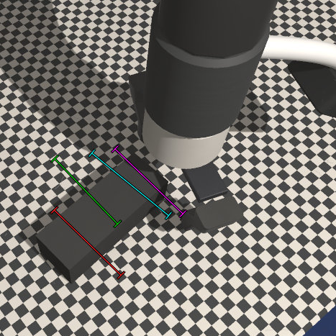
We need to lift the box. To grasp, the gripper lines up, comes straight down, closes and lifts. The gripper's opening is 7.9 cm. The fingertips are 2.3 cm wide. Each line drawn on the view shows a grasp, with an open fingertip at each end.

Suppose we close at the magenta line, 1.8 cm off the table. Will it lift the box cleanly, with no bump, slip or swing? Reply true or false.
true
